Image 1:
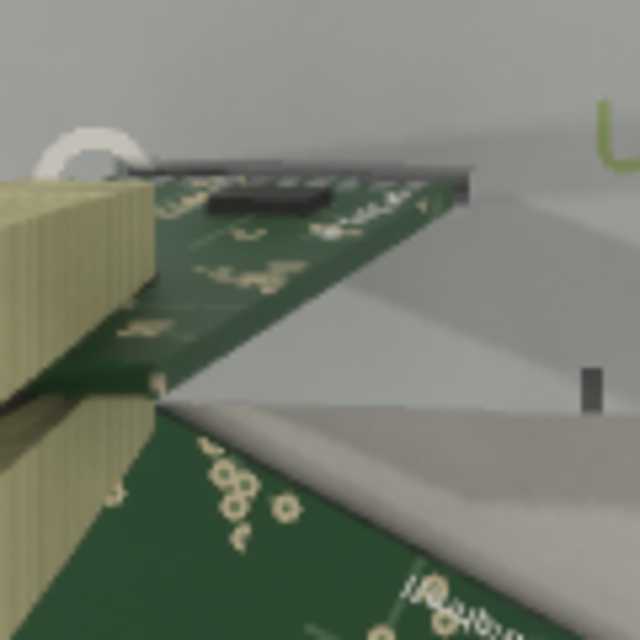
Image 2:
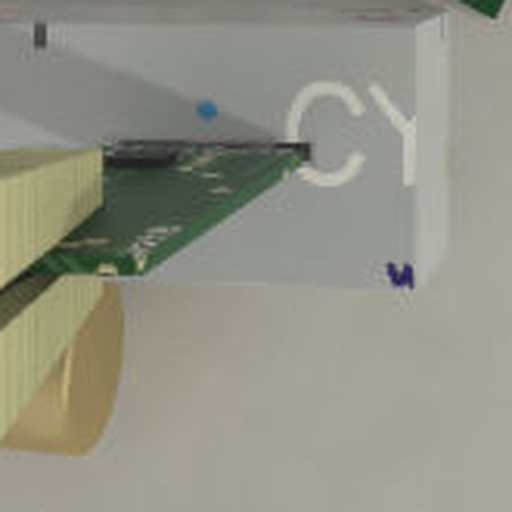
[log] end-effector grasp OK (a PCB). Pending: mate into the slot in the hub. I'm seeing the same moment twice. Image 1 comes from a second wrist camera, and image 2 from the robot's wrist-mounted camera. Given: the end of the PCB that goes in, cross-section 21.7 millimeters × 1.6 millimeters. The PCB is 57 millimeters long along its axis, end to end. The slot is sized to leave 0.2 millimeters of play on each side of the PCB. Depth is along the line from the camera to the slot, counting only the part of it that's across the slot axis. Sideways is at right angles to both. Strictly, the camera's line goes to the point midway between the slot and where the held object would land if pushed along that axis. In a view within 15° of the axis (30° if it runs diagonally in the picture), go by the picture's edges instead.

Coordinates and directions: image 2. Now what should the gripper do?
It's lined up and straight, so push it straight in.
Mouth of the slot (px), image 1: [294, 187]
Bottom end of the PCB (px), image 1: [283, 190]
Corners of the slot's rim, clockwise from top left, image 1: [125, 168], [467, 175], [467, 207], [125, 199]
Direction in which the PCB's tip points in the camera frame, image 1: [0.15, 0.00, 0.99]
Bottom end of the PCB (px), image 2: [203, 154]
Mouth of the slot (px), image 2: [208, 150]
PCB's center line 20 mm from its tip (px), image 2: [147, 184]
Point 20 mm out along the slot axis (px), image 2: [153, 179]
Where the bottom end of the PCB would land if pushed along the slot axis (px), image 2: [209, 152]
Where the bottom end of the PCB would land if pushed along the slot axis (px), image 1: [293, 185]

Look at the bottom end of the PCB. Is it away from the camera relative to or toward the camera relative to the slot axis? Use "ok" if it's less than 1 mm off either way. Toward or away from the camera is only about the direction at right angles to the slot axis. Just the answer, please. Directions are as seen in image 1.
ok
